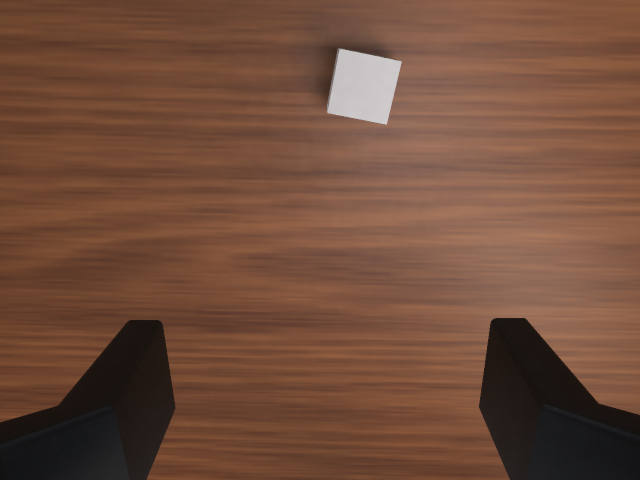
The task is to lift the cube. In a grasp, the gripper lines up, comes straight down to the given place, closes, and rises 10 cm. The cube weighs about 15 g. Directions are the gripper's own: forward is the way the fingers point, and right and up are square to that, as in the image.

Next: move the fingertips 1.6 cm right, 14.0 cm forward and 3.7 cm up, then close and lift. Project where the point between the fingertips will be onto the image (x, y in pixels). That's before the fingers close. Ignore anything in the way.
(359, 105)

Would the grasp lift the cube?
Yes.

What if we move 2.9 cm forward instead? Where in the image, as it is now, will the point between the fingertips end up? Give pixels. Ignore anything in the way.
(325, 299)

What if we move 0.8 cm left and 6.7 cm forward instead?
(302, 245)
